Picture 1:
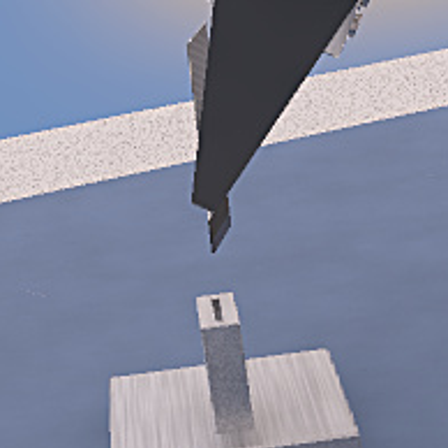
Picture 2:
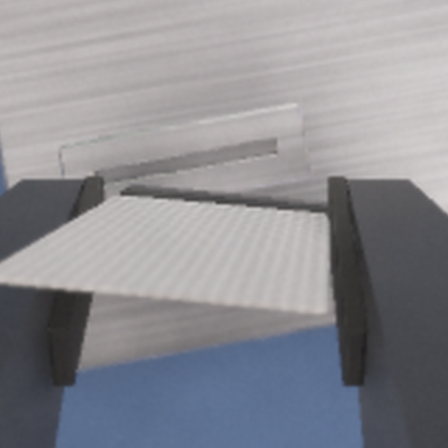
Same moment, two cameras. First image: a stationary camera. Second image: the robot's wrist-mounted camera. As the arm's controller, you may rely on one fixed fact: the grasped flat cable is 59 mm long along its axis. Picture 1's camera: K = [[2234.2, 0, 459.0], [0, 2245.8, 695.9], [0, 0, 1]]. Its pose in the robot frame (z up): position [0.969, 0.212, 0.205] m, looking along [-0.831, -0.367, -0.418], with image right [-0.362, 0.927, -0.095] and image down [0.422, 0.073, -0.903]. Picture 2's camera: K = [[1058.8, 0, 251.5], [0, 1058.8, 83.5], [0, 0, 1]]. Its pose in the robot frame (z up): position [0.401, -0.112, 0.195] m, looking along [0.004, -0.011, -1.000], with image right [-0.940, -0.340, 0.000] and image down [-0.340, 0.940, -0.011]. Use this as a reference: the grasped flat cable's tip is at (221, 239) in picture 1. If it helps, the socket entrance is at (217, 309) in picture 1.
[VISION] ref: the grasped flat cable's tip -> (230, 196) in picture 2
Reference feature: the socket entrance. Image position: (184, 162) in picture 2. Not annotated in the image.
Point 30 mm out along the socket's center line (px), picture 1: (202, 206)
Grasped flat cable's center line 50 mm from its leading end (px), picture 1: (200, 64)
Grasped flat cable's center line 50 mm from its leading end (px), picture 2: (170, 271)
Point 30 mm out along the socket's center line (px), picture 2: (168, 178)
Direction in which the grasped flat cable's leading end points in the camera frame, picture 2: [0.08, -0.02, 1.00]
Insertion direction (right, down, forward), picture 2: [0.00, 0.01, 1.00]
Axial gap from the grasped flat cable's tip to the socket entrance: 18.6 mm
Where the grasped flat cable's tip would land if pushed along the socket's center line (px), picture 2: (232, 183)
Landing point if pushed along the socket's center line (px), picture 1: (230, 302)
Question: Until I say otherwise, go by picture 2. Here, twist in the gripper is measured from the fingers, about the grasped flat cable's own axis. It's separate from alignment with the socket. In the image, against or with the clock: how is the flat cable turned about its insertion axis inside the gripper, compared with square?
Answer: with the clock
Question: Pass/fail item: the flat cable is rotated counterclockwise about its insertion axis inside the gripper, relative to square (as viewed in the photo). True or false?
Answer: False
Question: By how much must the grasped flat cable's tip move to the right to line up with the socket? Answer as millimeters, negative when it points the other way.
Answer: -7.0
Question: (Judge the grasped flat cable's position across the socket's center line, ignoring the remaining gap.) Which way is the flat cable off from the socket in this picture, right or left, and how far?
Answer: Right, 7.0 mm
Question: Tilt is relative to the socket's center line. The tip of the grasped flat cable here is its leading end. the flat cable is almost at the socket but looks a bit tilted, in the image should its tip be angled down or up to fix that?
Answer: its tip should be angled down.
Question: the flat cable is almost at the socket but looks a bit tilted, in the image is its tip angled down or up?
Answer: its tip is angled up.
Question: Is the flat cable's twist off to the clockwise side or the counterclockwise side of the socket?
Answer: clockwise
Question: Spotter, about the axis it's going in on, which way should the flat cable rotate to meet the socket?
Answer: Counterclockwise
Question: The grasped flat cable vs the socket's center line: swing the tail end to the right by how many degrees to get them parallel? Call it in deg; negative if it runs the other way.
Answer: 4.4
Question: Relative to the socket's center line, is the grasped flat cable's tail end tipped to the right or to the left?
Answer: Left
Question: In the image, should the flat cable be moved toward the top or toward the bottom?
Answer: Top
